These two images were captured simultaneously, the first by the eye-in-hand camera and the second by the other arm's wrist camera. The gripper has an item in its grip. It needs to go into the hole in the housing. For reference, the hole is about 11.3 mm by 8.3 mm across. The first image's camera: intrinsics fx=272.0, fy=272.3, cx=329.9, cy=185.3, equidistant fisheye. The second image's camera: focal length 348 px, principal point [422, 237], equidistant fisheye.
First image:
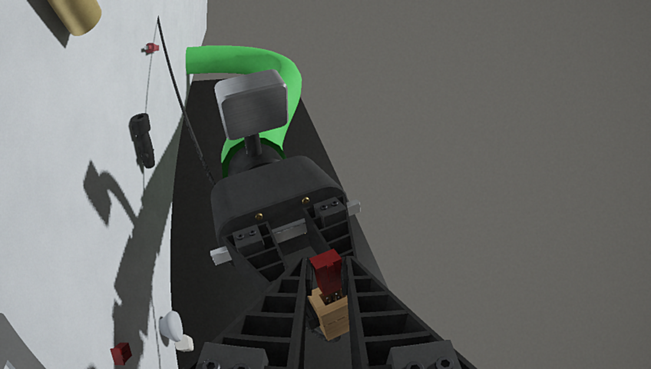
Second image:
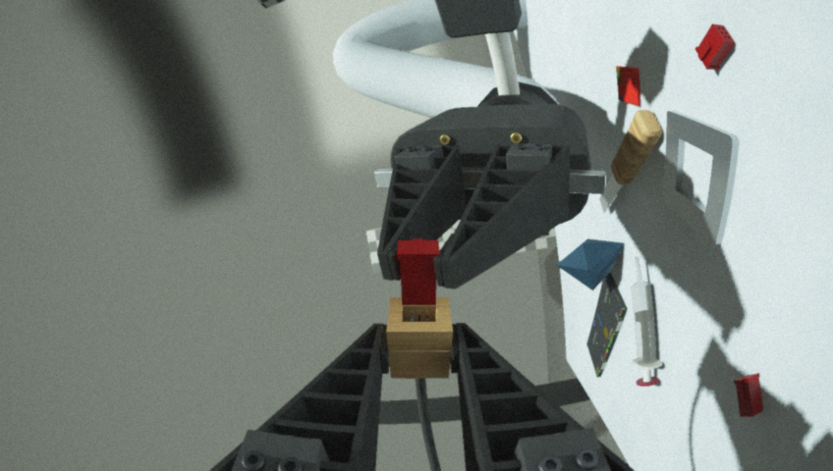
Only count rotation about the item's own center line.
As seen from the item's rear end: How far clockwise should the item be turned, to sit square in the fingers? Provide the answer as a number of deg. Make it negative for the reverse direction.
24
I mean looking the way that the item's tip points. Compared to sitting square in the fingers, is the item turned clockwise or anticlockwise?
anticlockwise
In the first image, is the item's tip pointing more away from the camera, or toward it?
away
